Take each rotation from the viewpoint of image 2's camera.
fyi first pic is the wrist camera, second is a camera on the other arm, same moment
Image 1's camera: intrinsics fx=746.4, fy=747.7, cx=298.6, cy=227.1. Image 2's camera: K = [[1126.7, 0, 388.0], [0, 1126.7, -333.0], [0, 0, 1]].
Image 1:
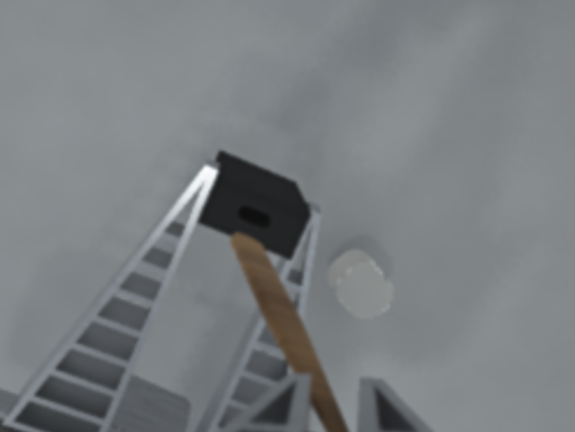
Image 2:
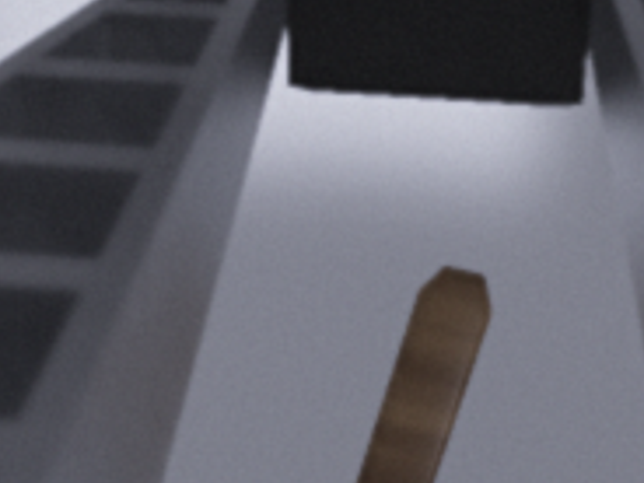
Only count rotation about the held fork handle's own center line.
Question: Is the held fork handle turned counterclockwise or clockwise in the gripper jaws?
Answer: Counterclockwise
